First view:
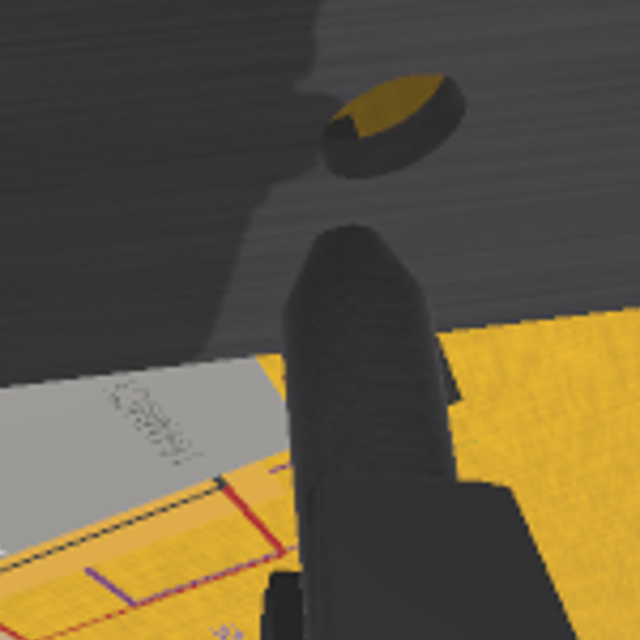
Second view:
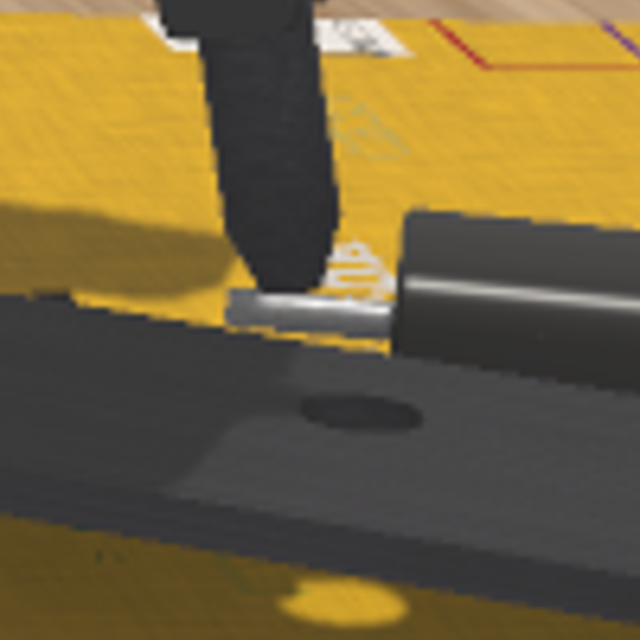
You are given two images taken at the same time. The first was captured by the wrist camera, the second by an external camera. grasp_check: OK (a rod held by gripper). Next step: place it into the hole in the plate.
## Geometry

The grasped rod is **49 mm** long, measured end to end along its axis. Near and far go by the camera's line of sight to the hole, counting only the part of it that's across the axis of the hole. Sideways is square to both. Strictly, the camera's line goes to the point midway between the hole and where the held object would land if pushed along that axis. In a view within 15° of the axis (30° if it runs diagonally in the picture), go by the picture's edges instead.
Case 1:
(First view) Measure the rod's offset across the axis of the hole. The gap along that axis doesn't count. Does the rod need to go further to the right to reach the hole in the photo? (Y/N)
Y

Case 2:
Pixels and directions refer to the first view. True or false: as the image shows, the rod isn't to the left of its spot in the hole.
False

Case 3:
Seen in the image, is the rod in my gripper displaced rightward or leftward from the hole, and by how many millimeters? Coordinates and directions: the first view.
Leftward, 7.1 mm

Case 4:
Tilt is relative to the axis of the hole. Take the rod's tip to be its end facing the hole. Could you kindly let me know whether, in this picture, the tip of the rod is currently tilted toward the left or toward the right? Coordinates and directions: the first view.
The tip is tilted toward the right.

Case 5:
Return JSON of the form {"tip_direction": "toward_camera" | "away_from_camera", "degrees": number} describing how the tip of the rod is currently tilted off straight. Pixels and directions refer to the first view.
{"tip_direction": "away_from_camera", "degrees": 9}

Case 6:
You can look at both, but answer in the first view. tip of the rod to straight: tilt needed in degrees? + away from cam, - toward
-9°

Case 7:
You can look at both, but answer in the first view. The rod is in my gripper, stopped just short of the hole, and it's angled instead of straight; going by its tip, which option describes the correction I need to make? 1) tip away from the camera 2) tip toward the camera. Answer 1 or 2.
2
